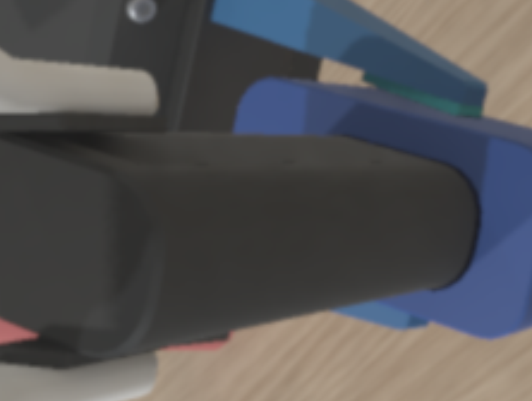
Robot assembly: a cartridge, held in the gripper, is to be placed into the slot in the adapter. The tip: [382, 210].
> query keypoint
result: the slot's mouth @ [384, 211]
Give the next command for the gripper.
It's lined up and straight, so push it straight in.

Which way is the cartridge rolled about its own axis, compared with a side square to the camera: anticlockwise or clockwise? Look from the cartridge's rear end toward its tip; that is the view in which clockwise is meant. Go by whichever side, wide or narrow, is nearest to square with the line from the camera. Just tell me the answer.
clockwise

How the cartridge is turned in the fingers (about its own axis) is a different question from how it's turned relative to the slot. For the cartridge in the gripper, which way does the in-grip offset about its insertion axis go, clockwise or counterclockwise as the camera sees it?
clockwise

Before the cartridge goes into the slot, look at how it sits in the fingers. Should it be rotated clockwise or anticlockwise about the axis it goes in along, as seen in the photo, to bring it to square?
It should be rotated anticlockwise.

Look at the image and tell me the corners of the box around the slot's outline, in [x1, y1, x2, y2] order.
[294, 134, 482, 291]

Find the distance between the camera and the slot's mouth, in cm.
17.1 cm

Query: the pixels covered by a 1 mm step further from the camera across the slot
5.5

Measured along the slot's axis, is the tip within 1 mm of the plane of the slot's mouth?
yes

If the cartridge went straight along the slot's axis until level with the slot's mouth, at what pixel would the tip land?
[383, 210]

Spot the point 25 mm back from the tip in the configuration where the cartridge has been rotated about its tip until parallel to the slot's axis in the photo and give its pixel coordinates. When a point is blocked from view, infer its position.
[272, 219]
